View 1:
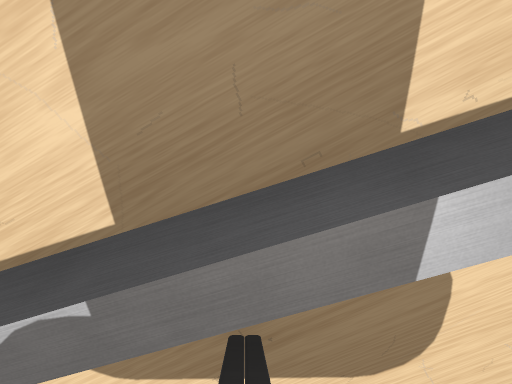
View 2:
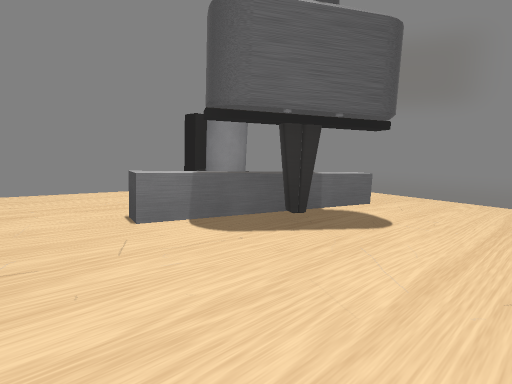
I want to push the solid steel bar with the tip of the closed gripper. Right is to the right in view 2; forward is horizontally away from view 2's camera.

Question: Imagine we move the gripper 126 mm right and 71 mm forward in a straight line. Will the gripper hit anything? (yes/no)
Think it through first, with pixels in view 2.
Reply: Path of the gripper's tip: (295, 211) to (418, 203)
Height above the table: 6 mm to 6 mm
Nothing is in the way.
Answer: no
